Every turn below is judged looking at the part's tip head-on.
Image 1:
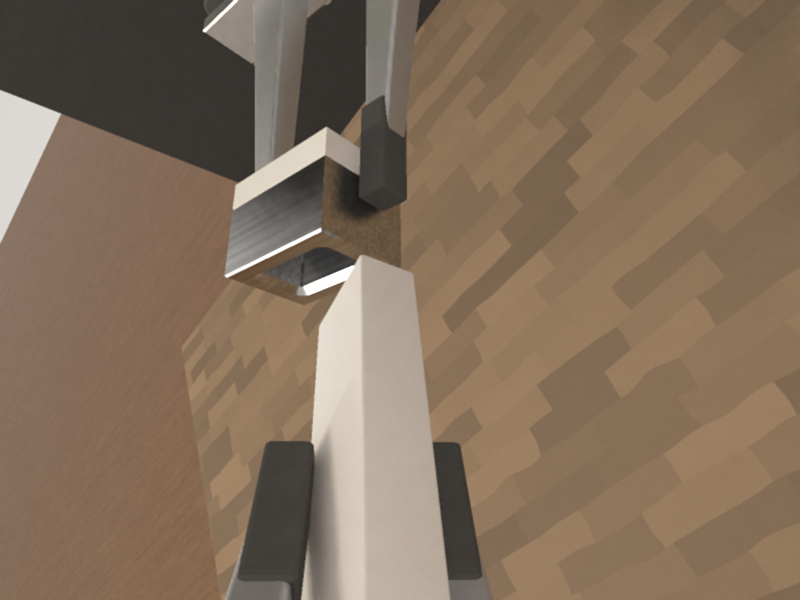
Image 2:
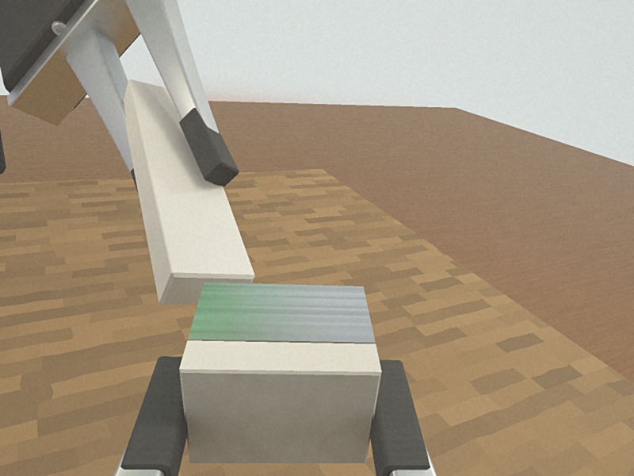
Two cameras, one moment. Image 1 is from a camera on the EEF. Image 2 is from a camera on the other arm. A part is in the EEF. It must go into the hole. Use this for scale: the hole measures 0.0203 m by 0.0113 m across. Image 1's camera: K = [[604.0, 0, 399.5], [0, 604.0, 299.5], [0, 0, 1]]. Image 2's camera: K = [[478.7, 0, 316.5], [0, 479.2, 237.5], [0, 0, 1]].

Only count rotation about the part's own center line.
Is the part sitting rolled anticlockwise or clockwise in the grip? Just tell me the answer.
Anticlockwise
